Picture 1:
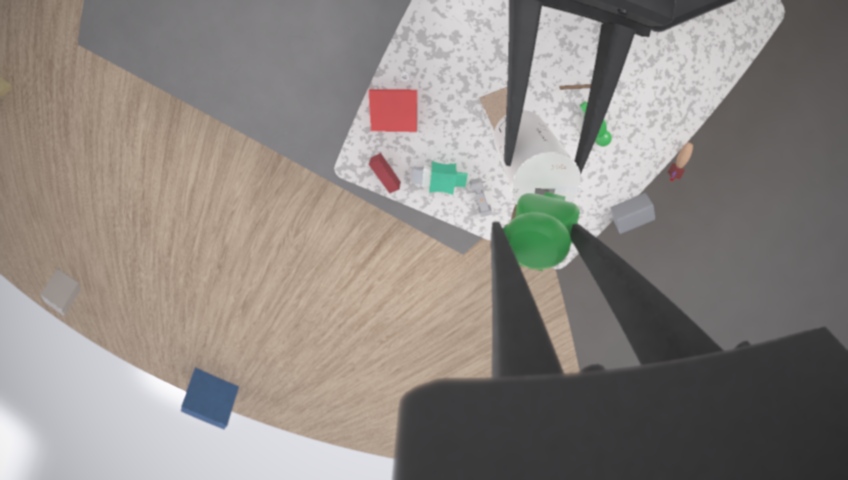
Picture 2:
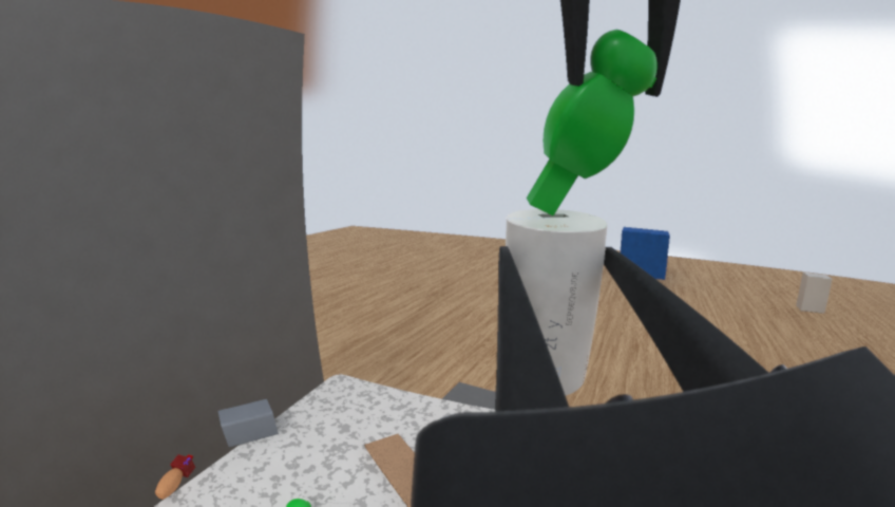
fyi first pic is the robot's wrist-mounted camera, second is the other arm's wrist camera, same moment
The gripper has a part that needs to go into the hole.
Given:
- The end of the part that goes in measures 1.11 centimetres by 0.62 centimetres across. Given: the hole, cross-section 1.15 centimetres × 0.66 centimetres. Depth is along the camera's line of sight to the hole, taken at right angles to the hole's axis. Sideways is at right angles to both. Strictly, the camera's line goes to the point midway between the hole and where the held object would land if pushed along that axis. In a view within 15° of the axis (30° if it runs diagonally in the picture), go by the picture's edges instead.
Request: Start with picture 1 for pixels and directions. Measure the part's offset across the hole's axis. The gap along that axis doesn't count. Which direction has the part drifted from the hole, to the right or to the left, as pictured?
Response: It has drifted to the right.
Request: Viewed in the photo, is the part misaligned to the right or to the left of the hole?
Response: Right
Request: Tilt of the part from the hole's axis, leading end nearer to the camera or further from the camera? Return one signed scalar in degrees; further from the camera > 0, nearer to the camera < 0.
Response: 27
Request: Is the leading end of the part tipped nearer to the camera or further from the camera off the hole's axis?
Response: Further
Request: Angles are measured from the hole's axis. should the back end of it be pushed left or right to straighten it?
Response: right
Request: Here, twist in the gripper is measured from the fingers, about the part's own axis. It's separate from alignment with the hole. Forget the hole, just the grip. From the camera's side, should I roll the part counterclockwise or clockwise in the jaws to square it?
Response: counterclockwise
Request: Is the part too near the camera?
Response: No
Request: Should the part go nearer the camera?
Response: Yes
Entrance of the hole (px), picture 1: (544, 193)
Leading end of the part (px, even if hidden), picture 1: (554, 199)
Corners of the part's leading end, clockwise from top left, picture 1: (546, 191), (565, 196), (563, 206), (544, 202)
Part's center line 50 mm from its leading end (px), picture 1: (542, 229)
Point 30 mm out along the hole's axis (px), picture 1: (559, 227)
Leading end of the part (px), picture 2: (539, 207)
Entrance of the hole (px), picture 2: (553, 215)
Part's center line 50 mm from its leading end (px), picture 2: (606, 94)
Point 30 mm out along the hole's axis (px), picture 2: (556, 137)
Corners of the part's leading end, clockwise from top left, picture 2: (526, 198), (548, 209), (552, 216), (529, 205)
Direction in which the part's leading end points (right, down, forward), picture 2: [-0.42, 0.78, 0.46]
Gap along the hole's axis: 3.1 mm
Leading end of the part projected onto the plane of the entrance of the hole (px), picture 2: (539, 215)
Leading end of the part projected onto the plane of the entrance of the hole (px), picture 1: (553, 196)
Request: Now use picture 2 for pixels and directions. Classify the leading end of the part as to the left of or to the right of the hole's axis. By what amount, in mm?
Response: Left, 5.6 mm
